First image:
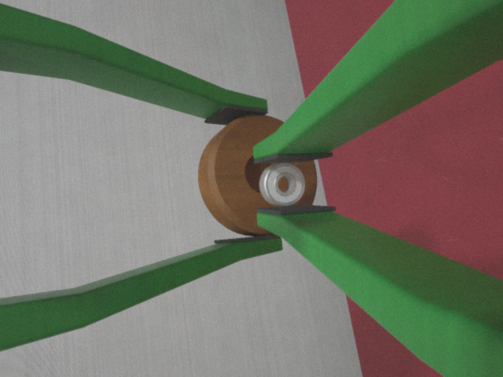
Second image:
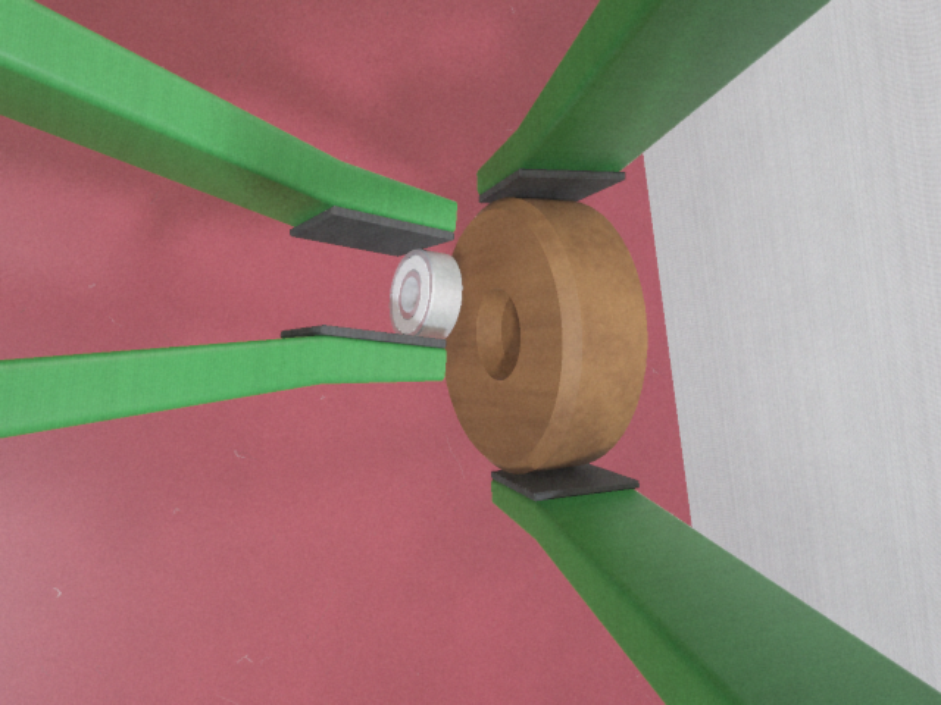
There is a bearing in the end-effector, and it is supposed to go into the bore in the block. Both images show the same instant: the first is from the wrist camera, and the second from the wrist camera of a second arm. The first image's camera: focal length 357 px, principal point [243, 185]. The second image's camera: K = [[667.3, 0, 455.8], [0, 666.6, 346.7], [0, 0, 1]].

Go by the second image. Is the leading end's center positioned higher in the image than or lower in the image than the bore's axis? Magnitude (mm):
higher, 7.2 mm
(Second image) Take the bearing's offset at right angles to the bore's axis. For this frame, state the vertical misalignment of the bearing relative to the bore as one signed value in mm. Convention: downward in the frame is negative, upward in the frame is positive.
+7.2 mm
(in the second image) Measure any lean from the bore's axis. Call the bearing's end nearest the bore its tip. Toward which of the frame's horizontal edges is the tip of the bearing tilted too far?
Toward the bottom edge
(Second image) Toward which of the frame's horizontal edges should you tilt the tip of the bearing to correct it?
Toward the top edge
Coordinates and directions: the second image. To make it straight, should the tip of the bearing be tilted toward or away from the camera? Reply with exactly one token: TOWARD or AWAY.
TOWARD
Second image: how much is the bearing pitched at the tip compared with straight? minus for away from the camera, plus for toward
-7°
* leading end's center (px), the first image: [279, 184]
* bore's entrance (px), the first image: [263, 173]
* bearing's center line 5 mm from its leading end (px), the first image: [284, 184]
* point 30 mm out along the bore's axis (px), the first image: [301, 157]
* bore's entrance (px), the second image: [497, 334]
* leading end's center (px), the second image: [437, 299]
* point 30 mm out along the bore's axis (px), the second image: [349, 340]
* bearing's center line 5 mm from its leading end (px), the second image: [414, 295]
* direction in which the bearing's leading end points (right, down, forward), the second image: [0.85, 0.10, 0.53]
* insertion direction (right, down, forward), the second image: [0.91, -0.05, 0.42]
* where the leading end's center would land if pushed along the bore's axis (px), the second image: [495, 298]
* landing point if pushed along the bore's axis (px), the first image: [265, 189]
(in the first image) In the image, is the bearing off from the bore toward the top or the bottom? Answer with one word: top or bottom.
bottom
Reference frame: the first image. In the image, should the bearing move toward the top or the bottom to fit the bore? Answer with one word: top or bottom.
top
